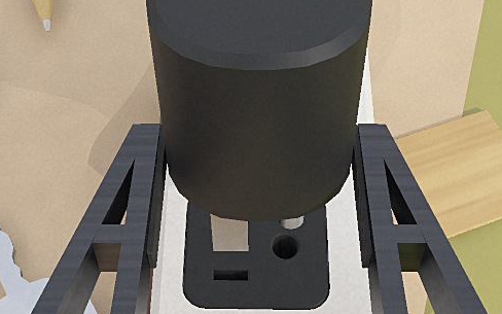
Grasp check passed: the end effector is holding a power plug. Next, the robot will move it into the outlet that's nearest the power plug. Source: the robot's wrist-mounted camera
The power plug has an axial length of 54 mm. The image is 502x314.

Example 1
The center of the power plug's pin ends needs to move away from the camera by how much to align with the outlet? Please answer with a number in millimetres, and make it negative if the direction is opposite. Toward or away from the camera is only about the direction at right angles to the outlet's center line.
+1
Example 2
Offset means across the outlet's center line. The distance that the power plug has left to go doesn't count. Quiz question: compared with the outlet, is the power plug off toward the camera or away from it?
Toward it
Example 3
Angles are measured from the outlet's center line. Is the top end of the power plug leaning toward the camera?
No
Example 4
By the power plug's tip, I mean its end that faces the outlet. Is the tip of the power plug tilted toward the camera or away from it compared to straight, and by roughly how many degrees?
Toward the camera, 9.6°
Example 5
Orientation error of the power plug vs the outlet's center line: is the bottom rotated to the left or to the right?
right
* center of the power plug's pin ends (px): (259, 220)
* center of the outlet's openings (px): (256, 245)
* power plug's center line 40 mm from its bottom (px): (259, 62)
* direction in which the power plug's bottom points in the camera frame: [0.00, 0.66, 0.75]
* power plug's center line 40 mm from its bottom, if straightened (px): (268, 97)
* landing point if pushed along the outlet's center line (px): (256, 252)
